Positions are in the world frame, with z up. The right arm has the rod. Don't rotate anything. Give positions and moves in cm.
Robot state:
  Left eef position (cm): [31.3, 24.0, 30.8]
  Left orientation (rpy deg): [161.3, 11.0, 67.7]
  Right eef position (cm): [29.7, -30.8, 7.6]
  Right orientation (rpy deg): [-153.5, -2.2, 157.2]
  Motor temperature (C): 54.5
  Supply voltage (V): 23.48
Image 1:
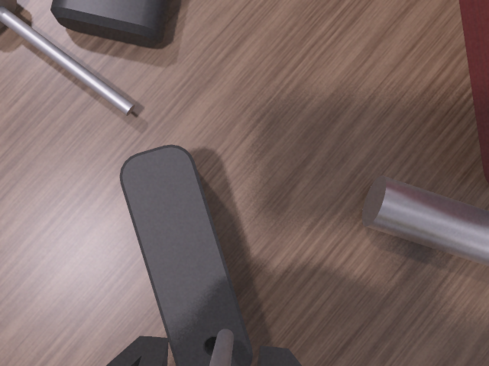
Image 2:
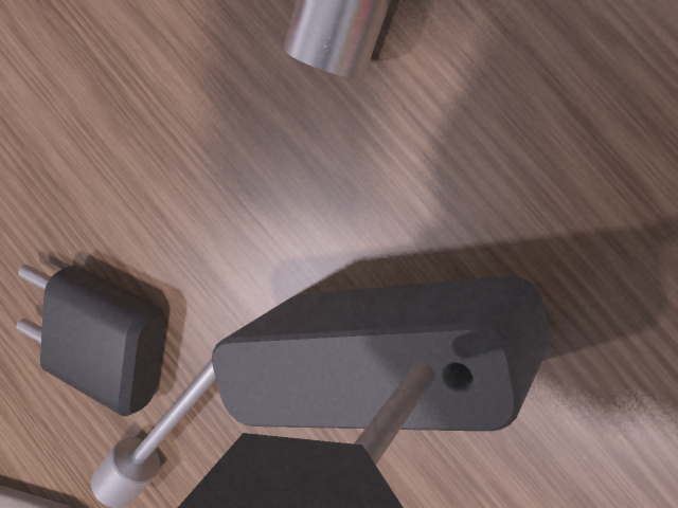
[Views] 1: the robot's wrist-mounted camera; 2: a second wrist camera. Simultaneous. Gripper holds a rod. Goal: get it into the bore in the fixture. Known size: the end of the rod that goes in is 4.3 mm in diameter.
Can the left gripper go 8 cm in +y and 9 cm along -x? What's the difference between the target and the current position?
[-9.0, 8.0, 0.0]
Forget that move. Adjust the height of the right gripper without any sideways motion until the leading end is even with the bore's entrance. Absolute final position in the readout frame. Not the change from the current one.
[29.7, -30.8, 6.9]
